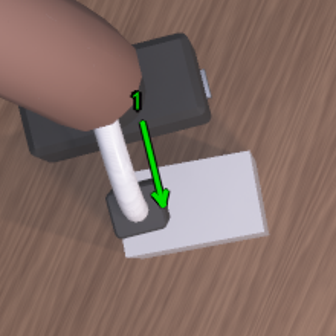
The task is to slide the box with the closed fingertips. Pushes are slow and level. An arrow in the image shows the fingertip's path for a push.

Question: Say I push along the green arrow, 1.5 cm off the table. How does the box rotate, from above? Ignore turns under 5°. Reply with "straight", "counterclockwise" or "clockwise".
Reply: counterclockwise

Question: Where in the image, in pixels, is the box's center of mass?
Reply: (194, 207)

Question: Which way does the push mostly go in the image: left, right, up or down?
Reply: down

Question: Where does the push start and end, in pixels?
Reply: From (142, 122) to (163, 204)
